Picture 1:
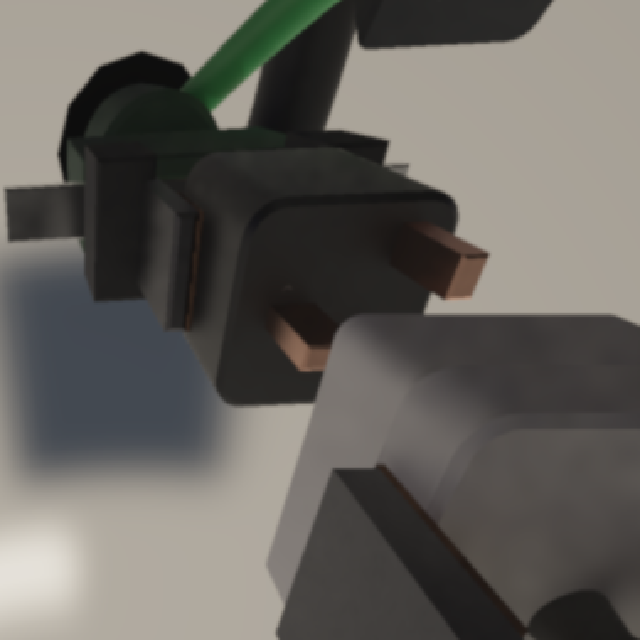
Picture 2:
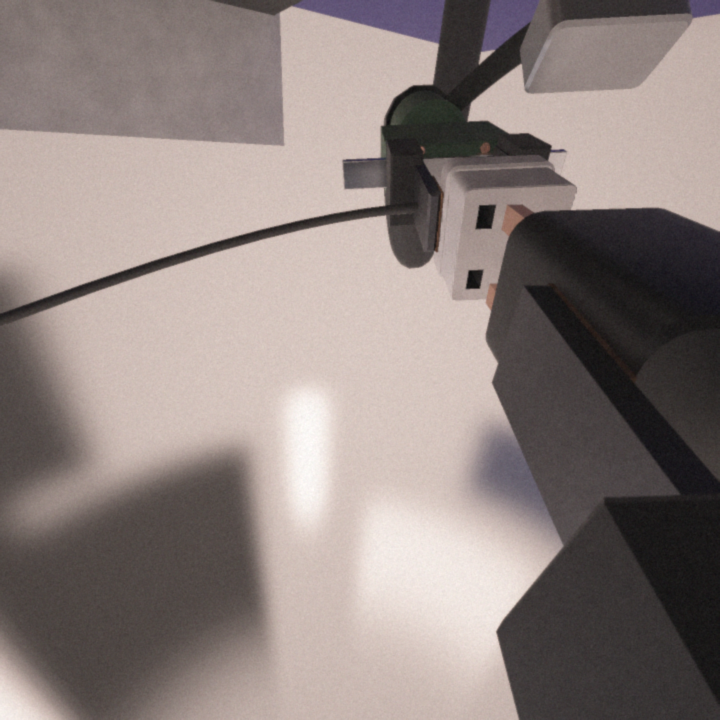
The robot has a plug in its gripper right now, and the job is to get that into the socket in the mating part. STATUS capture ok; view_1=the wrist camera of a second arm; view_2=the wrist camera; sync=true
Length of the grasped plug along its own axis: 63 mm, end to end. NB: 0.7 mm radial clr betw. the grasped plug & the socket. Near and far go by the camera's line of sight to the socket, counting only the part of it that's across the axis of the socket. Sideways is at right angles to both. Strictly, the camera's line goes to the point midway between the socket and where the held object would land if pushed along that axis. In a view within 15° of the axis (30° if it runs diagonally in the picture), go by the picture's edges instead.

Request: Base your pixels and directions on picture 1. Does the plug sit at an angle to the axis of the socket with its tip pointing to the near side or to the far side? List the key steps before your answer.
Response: Tip at x=377, y=356
50 mm back along its center line: x=273, y=261
If it were straight, that would be at x=281, y=273
The difference has a component of 14.3 px to the near side
At about 4.25 px/mm, that's 14.3 / 4.25 = 3.4 mm
Its rear end leans asin(3.4 / 50) = 4° that way, so its tip points to the far side
=> far side

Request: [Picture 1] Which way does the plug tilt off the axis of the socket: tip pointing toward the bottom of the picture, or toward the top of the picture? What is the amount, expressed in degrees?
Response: 1° down
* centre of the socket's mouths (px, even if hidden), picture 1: x=418, y=462
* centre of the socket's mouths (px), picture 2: x=508, y=249
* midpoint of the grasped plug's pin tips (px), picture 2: x=535, y=255
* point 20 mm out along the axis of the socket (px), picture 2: x=529, y=277
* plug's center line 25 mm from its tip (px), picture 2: x=581, y=298
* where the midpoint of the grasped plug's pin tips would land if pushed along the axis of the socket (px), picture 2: x=511, y=227
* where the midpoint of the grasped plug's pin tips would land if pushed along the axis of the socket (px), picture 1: x=443, y=412
